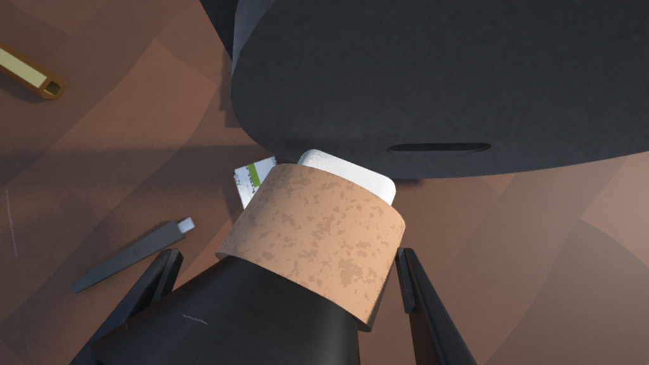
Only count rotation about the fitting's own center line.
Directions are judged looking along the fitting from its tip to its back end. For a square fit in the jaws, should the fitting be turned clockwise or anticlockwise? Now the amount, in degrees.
clockwise, 3°
